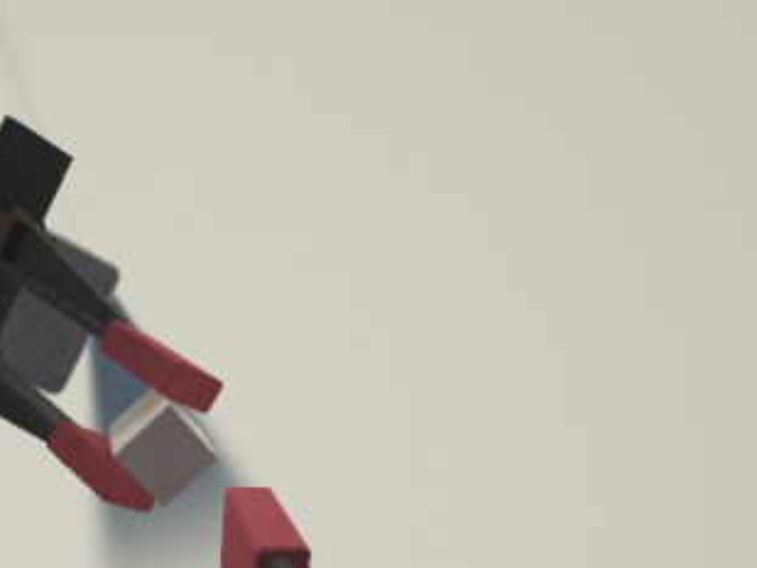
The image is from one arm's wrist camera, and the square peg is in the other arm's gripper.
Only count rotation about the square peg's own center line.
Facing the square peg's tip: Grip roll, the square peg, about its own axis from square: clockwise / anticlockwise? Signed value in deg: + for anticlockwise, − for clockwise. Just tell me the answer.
-19

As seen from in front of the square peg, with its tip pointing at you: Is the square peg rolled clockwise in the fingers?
Yes

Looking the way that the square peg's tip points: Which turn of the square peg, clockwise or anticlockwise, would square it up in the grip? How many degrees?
Clockwise, 19°

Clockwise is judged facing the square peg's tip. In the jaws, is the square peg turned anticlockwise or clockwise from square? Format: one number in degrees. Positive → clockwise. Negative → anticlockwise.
+19
